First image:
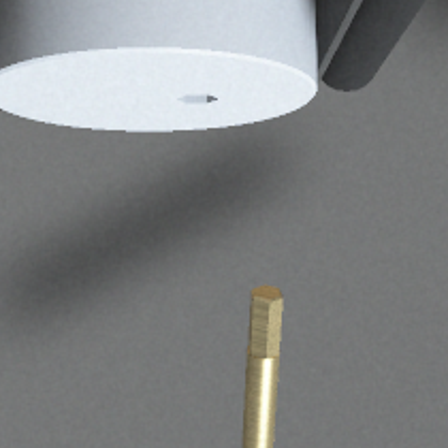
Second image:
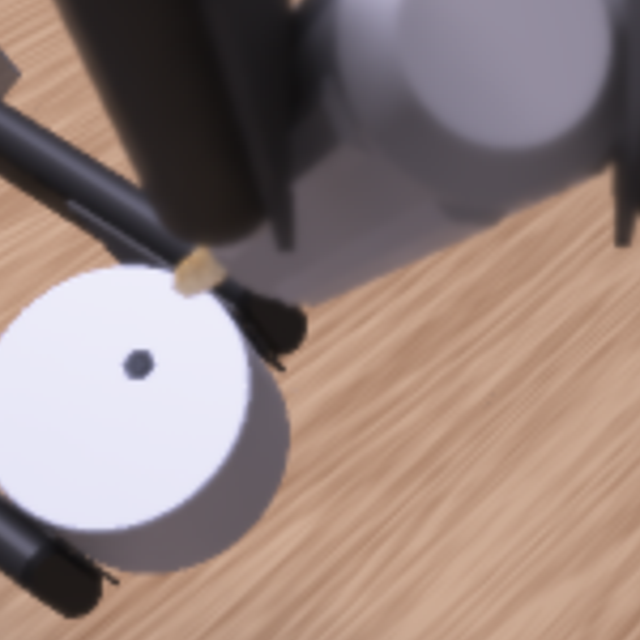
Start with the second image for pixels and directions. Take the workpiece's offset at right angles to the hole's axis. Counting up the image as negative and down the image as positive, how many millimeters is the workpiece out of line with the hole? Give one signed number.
-1.0 mm
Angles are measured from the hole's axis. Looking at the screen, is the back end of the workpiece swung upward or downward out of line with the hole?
downward
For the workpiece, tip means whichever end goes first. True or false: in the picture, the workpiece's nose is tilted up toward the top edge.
True
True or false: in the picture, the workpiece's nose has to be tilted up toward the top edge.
False
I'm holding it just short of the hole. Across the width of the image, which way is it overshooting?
To the right.
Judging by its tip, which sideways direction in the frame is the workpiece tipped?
Left
